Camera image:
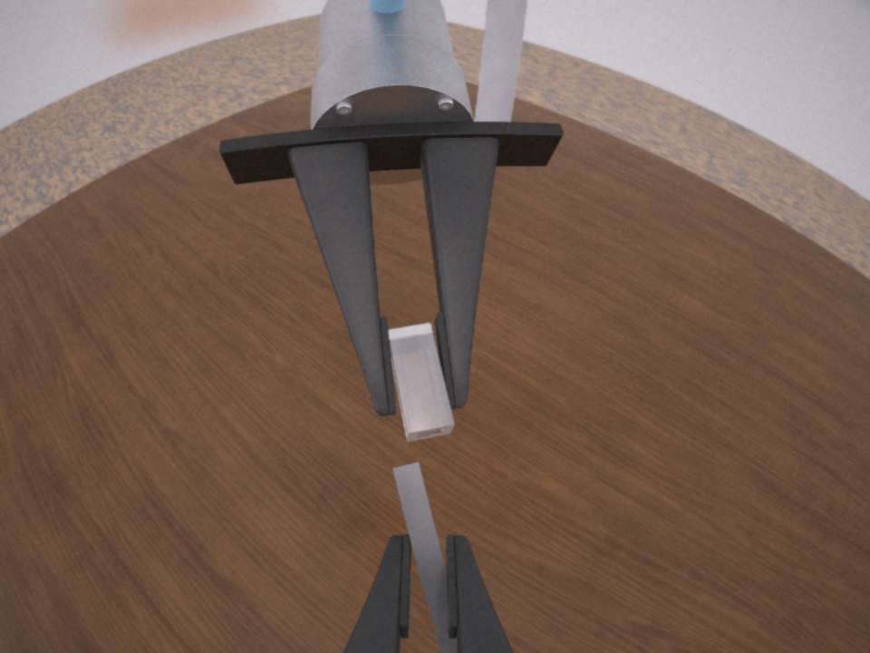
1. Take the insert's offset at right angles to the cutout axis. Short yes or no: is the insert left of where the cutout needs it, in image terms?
Yes
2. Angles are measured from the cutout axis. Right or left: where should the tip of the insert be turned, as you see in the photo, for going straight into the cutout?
right
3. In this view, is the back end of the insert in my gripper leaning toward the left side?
No
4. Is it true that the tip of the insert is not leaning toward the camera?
No
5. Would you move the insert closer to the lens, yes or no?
No
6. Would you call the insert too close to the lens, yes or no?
Yes
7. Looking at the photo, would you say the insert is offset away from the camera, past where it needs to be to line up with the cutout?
No
